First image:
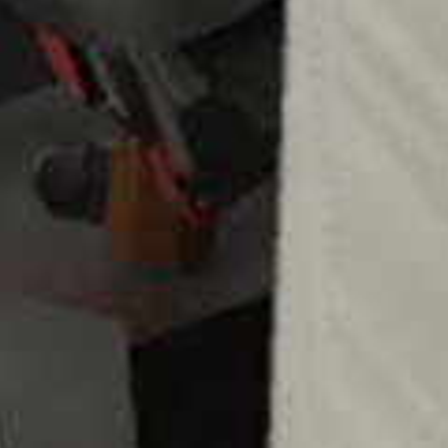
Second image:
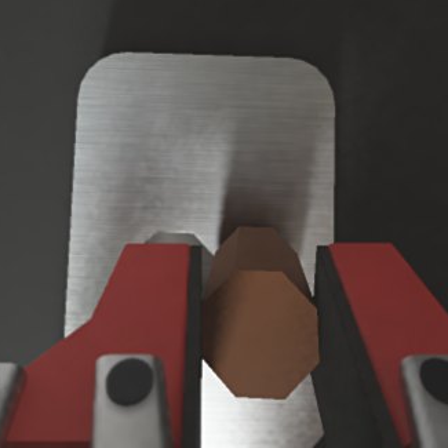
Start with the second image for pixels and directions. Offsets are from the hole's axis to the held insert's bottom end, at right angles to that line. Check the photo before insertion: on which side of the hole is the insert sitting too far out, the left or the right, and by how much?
The right, 16.4 mm

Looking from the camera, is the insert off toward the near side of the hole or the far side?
Near side

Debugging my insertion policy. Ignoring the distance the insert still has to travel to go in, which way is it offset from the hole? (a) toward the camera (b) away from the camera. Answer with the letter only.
a

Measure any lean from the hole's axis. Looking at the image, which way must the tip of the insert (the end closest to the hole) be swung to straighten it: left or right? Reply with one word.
left

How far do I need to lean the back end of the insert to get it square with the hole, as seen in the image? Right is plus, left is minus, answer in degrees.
5.5°

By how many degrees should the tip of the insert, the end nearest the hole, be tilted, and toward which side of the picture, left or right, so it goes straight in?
5.5° to the left

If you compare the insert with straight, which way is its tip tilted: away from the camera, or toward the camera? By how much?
Away from the camera, 5.7 degrees

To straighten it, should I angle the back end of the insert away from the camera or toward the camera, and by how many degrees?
Away from the camera, 5.7 degrees
